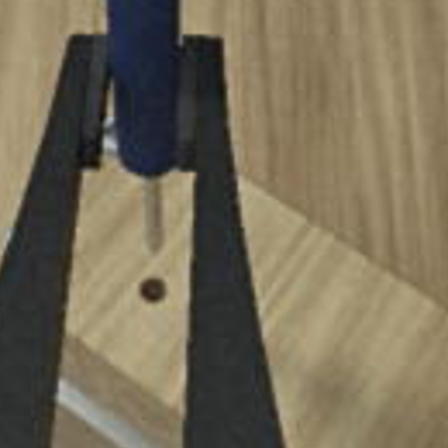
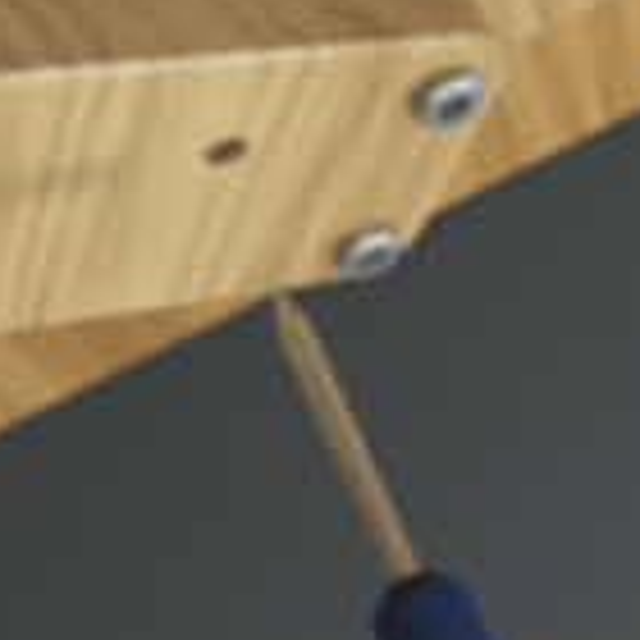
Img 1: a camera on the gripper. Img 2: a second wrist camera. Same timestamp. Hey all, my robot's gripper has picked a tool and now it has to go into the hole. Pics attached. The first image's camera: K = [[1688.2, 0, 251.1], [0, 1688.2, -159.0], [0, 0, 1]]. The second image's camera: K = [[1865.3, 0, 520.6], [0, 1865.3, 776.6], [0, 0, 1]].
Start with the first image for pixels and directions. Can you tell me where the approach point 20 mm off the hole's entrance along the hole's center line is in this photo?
(148, 222)
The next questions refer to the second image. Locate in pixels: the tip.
(276, 288)
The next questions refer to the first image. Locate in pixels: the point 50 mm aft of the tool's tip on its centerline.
(143, 21)
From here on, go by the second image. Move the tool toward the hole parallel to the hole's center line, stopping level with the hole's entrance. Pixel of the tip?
(217, 158)
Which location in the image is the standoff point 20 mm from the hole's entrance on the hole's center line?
(331, 392)
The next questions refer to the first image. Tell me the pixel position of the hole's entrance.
(153, 289)
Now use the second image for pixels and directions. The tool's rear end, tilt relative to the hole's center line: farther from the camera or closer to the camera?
farther
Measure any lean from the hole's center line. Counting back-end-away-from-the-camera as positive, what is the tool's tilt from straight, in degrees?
3 degrees
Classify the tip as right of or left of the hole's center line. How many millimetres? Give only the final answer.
left, 1 mm
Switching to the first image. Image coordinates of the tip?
(155, 254)
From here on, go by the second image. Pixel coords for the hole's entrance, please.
(225, 156)
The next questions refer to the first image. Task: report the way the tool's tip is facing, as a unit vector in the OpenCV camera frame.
[-0.02, 0.64, 0.77]
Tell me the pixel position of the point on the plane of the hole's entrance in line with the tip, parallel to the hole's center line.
(157, 290)
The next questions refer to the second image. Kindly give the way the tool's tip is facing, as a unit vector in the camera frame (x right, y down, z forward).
[-0.41, -0.90, 0.14]
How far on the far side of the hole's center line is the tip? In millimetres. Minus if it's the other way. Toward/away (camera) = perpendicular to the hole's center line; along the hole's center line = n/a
0
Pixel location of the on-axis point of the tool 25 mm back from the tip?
(416, 601)
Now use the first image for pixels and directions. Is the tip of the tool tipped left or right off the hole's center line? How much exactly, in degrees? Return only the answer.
0 degrees
